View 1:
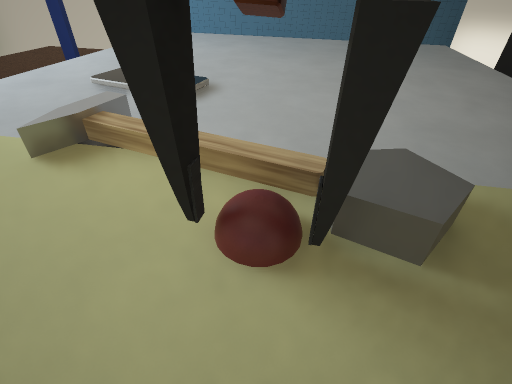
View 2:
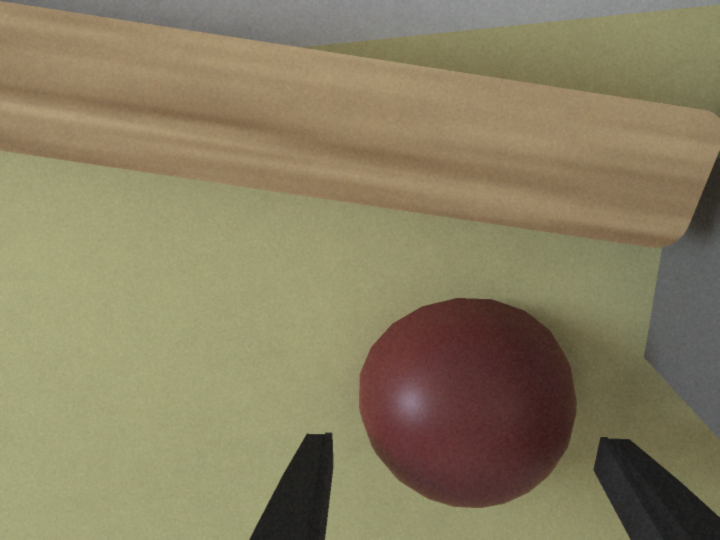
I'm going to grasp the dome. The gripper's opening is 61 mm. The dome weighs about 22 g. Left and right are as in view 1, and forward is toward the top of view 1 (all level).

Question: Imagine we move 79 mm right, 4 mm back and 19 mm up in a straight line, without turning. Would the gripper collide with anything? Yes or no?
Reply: Yes
